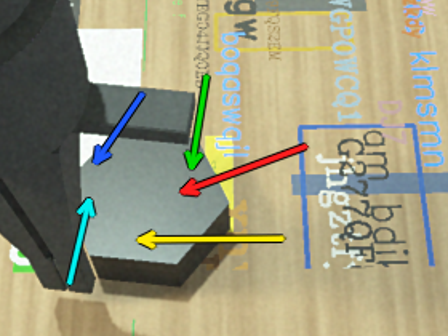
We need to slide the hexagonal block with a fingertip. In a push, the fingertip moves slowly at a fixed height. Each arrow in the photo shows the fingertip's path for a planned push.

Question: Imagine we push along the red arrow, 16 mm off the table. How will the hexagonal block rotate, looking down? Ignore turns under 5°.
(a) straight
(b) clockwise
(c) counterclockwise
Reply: a
